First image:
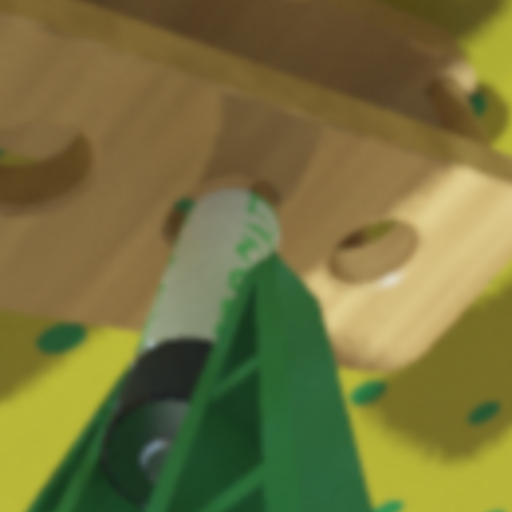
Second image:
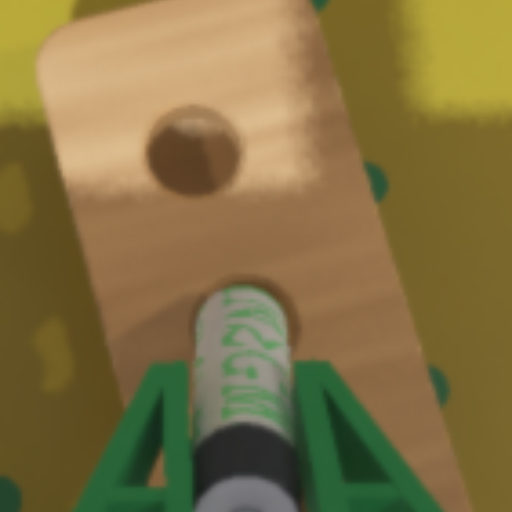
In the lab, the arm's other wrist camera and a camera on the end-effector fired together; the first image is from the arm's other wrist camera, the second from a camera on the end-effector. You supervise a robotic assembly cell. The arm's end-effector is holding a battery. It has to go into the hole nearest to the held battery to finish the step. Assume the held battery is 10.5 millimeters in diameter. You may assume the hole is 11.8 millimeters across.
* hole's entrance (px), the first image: (223, 218)
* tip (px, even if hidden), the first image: (231, 231)
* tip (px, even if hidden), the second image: (241, 325)
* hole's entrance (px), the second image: (245, 327)
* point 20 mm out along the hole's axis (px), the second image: (254, 302)
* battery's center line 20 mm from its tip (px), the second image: (243, 402)
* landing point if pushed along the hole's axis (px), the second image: (240, 328)
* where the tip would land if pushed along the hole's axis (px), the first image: (226, 214)
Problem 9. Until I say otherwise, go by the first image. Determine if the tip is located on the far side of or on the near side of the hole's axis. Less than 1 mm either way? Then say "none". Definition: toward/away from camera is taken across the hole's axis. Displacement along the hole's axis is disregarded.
none
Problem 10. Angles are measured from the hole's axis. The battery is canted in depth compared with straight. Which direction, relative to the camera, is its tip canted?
Away from the camera
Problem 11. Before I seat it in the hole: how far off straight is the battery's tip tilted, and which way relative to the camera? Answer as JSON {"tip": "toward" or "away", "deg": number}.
{"tip": "away", "deg": 30}
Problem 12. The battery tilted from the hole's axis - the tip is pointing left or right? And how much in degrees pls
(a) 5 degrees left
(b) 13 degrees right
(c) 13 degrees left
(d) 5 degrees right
b
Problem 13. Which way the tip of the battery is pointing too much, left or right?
It points too much to the right.
